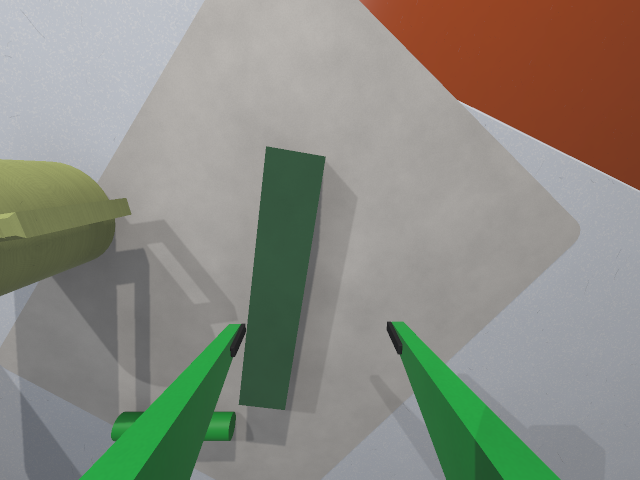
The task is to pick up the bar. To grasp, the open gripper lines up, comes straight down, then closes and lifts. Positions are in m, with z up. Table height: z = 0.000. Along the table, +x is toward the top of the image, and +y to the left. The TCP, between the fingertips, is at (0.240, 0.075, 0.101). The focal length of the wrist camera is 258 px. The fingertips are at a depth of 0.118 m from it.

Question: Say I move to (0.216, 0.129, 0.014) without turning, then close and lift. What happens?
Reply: A finger hits the bar on the way in.
